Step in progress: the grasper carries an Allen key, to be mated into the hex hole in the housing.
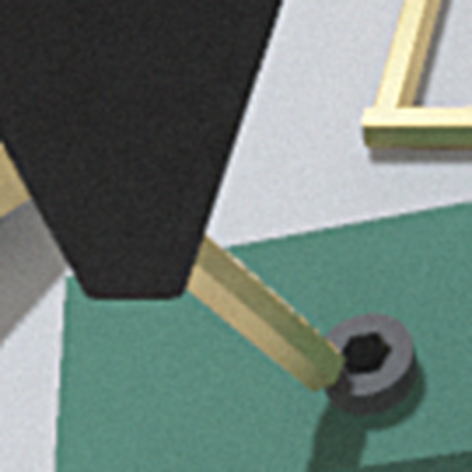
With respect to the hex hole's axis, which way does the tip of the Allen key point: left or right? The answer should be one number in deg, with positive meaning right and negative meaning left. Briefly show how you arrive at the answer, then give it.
Tip at (324, 370)
10 mm back along its center line: (260, 315)
If it were straight, that would be at (300, 297)
The difference has a component of 43.9 px left
At about 11.92 px/mm, that's 43.9 / 11.92 = 3.7 mm
Its back end leans asin(3.7 / 10) = 22° that way, so its tip points right
Answer: 22

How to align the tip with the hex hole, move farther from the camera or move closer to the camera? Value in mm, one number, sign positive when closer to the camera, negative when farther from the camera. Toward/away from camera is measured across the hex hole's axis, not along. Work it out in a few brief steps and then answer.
Tip at (324, 370), hex hole at (364, 353)
Gap along the axis ≈ 0.9 mm
Pushed straight in, it lands at (326, 376)
Its miss has a component of 8.2 px closer to the camera
Scale that way ≈ 8.89 px/mm
Offset = 8.2 / 8.89 = 0.9 mm
Answer: -0.9

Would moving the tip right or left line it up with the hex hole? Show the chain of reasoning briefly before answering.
Tip at (324, 370), hex hole at (364, 353)
Gap along the axis ≈ 0.9 mm
Pushed straight in, it lands at (326, 376)
Its miss has a component of 42.6 px left
Scale that way ≈ 11.2 px/mm
Offset = 42.6 / 11.2 = 3.8 mm
Answer: right
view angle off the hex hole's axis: 39 deg
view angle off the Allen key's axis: 46 deg
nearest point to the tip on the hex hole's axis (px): (362, 347)
